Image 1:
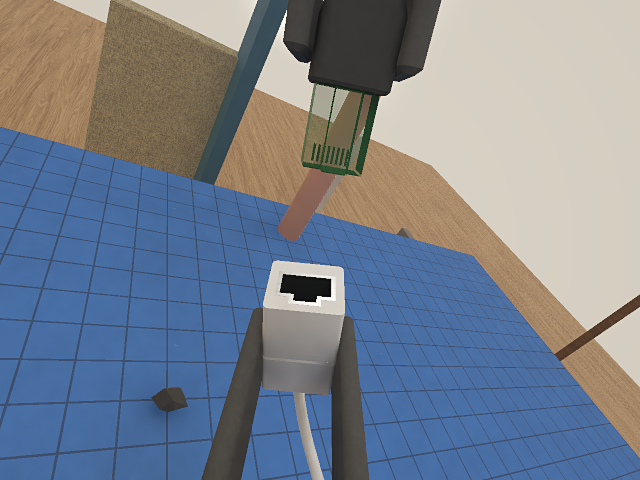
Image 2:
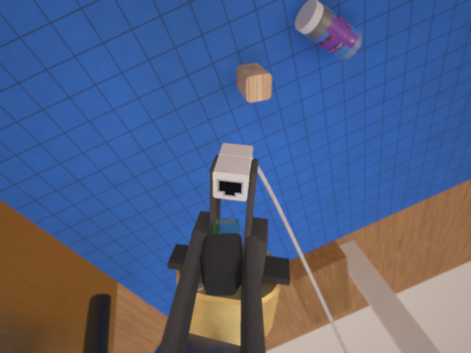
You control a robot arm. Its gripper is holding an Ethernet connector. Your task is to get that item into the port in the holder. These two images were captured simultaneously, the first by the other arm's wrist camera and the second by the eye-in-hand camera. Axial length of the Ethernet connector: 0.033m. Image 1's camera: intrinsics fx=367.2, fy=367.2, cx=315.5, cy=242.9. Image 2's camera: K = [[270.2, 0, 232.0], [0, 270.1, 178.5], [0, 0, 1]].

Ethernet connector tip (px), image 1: (329, 168)
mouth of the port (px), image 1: (306, 285)
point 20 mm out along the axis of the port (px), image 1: (313, 211)
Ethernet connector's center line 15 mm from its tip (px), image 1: (346, 88)
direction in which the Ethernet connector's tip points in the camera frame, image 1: [-0.19, 0.92, 0.35]
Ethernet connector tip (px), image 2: (226, 224)
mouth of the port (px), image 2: (230, 186)
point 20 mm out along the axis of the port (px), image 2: (223, 214)
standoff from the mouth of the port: 29 mm
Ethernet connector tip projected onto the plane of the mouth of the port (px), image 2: (234, 183)
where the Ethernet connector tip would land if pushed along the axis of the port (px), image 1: (316, 280)
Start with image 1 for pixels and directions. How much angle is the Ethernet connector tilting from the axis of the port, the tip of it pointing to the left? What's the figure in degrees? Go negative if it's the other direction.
+5
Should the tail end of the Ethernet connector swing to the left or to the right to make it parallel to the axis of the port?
left
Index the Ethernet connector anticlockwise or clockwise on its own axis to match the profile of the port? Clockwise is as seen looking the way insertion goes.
clockwise
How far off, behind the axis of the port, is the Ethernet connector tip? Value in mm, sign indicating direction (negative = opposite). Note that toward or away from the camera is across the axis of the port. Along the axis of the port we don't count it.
+2
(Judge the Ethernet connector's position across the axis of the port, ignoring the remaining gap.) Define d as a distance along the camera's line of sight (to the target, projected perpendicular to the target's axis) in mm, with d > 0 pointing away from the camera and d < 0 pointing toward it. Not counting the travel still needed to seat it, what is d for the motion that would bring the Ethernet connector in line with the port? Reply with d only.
-2
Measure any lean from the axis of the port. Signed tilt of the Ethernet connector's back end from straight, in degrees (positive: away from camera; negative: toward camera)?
+13°
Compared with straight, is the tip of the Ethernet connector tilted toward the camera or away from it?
The tip is tilted 13° toward the camera.
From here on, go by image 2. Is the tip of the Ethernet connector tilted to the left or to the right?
The tip is tilted to the left.
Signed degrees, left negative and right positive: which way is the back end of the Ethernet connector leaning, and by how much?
+3°
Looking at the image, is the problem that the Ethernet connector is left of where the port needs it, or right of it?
It's right of it.
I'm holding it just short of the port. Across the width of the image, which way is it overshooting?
To the right.
